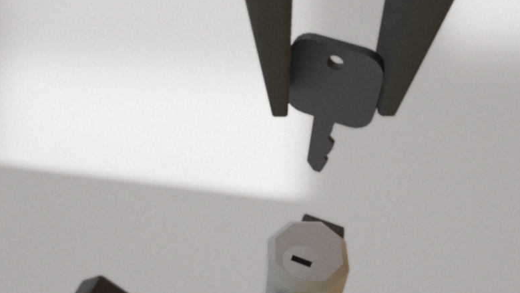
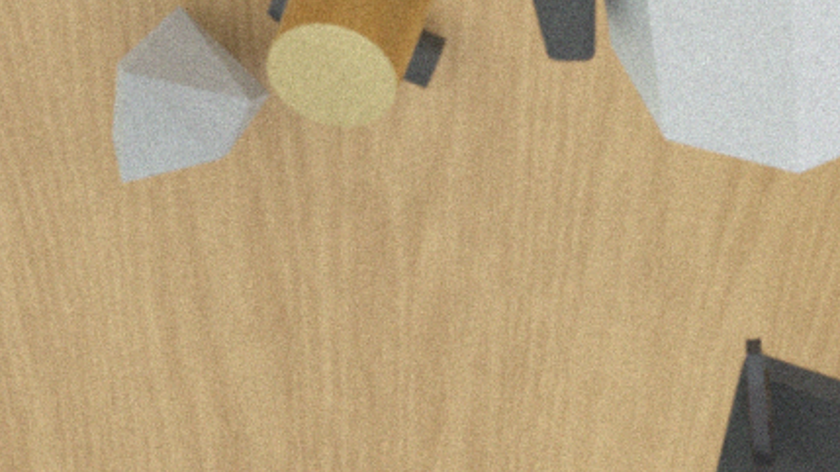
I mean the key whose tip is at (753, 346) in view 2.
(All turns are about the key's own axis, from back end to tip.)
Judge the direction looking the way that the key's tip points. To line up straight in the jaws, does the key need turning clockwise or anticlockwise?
anticlockwise
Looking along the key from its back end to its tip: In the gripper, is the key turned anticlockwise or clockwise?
clockwise
